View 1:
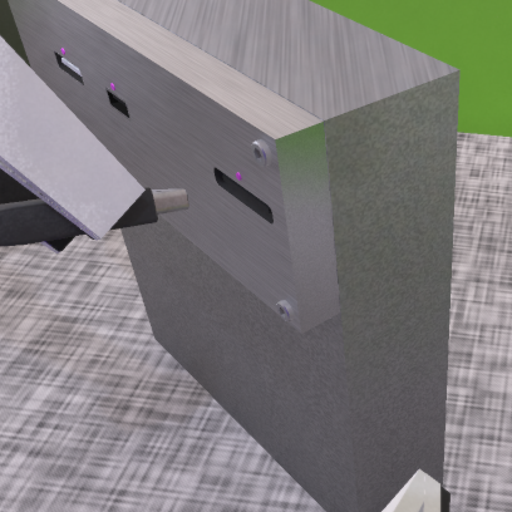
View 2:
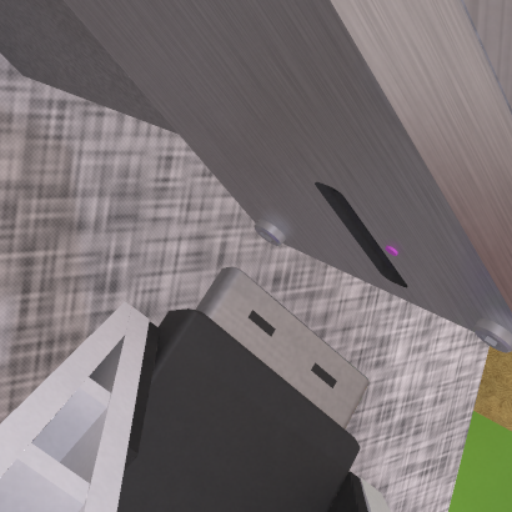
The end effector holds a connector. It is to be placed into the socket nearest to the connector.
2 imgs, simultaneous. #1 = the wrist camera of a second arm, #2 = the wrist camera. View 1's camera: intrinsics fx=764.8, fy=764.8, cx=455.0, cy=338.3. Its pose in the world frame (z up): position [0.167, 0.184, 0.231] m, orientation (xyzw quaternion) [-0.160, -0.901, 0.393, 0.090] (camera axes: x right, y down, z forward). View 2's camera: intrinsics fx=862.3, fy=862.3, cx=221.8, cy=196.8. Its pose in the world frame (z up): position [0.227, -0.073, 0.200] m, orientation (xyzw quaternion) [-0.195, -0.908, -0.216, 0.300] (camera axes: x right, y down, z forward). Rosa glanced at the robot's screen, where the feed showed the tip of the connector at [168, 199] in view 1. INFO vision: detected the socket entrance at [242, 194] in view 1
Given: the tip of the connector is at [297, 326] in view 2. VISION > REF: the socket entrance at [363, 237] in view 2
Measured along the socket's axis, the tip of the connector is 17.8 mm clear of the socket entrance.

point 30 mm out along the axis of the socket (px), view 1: [135, 238]
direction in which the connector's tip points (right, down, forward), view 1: [0.76, -0.26, 0.60]
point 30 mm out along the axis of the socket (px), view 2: [246, 402]
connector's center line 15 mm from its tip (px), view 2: [243, 418]
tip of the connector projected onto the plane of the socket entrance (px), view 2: [368, 226]
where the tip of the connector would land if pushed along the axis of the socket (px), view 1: [229, 175]
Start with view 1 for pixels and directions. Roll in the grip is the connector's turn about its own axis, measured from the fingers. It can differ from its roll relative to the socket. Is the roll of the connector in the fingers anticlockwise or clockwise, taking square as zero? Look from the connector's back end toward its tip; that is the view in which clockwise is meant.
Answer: clockwise
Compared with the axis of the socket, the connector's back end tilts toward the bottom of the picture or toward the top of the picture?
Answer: up
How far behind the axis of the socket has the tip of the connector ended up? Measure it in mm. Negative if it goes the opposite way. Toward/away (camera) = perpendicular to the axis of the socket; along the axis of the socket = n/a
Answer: 2
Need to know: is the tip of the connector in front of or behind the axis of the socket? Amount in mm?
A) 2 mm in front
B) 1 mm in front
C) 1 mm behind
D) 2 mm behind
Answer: D
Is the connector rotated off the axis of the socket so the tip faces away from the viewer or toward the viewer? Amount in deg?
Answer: away, 1 degree
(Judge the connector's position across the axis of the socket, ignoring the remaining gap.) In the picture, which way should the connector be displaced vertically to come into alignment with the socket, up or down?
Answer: Down
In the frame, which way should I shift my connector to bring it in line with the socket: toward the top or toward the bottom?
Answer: bottom
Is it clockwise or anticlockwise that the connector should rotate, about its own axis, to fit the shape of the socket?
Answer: clockwise
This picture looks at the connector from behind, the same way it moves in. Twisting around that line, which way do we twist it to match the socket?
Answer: Clockwise.
